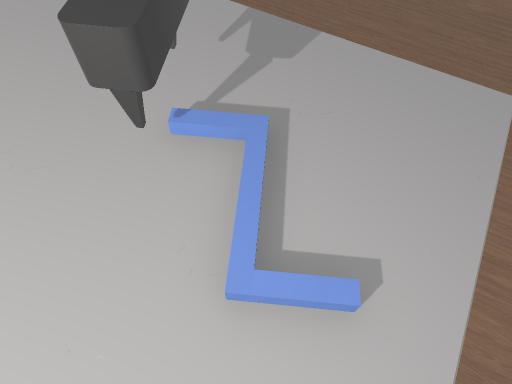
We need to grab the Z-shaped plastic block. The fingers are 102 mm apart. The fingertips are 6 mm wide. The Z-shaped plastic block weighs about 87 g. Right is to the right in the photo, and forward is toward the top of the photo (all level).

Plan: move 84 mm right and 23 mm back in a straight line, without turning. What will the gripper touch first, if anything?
Nothing
